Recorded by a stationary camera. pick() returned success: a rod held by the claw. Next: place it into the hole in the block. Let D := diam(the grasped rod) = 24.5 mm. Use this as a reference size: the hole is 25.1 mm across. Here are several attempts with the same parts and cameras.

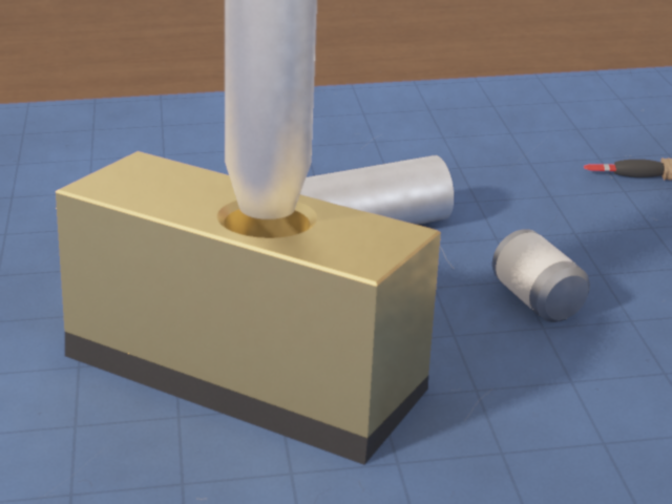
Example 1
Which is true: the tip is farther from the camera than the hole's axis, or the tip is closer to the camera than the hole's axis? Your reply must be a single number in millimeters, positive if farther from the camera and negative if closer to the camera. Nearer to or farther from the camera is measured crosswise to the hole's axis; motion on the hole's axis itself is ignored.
0.0
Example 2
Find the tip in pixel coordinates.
(267, 207)
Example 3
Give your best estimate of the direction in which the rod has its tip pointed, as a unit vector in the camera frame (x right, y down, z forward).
[-0.04, 0.90, 0.44]

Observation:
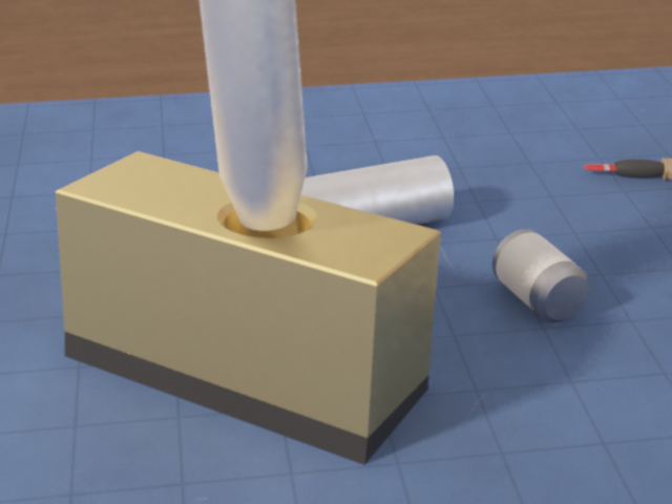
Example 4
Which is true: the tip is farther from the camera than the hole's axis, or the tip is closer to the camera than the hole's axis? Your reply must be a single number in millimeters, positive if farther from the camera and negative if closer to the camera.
-5.9
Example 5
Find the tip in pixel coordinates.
(267, 216)
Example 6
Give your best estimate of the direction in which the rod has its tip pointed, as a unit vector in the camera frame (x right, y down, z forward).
[0.05, 0.86, 0.51]

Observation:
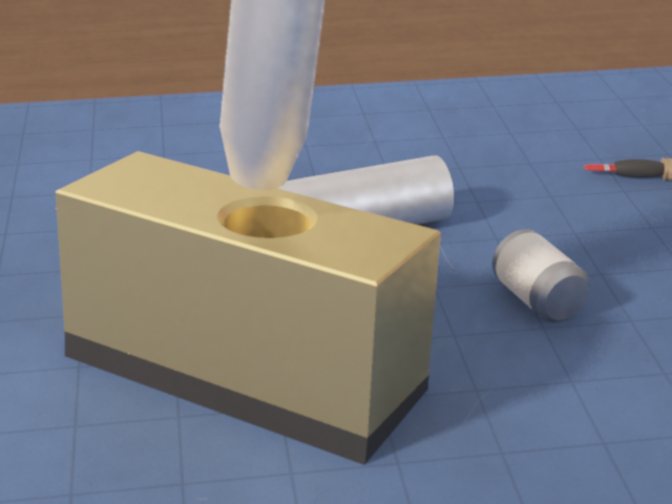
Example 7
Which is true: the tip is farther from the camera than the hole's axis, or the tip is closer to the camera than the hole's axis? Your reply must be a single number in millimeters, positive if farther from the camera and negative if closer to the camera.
0.4
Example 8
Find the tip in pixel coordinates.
(258, 177)
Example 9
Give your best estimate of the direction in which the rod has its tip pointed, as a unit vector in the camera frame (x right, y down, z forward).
[-0.13, 0.87, 0.48]

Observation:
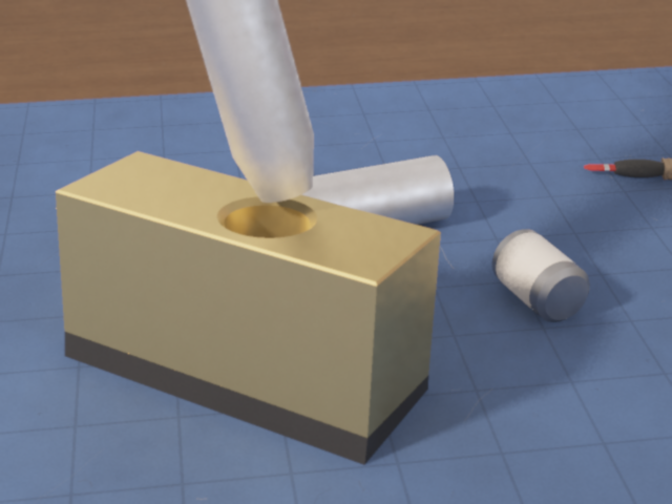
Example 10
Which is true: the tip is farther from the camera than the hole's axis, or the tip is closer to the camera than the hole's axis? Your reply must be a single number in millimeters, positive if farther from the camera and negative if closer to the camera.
7.9
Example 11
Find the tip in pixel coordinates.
(286, 192)
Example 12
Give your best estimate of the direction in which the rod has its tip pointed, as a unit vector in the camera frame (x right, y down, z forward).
[0.25, 0.92, 0.31]

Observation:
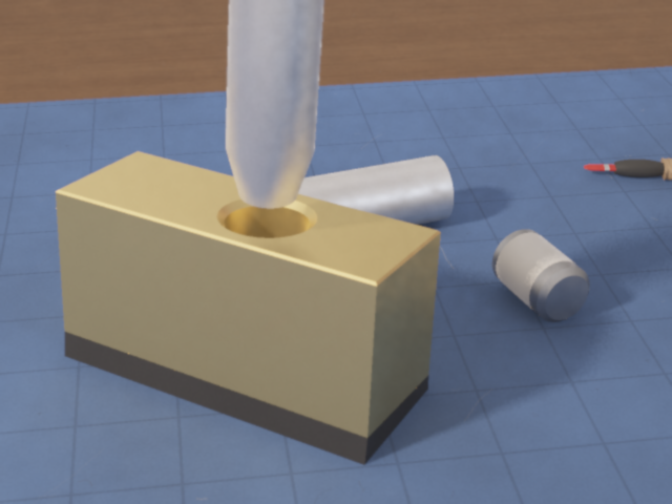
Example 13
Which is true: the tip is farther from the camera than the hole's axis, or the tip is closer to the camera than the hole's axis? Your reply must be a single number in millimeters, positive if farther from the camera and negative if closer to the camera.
-8.0
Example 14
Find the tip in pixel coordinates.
(268, 195)
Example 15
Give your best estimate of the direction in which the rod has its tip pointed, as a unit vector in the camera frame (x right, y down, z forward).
[-0.07, 0.88, 0.47]
